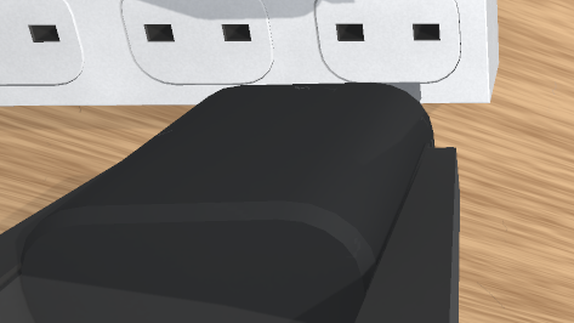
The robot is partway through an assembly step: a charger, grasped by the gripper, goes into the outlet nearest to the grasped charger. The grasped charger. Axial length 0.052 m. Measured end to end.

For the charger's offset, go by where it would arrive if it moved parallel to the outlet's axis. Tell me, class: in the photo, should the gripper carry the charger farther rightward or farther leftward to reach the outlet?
It should carry it farther leftward.
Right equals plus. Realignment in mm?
-4.4 mm
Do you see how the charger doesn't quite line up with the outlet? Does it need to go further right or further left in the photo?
It needs to go further left.
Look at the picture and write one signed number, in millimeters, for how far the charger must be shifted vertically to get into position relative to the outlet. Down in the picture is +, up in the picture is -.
+1.1 mm
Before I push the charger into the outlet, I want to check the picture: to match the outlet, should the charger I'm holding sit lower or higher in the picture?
lower
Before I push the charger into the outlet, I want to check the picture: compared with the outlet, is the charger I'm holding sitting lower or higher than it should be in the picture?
higher
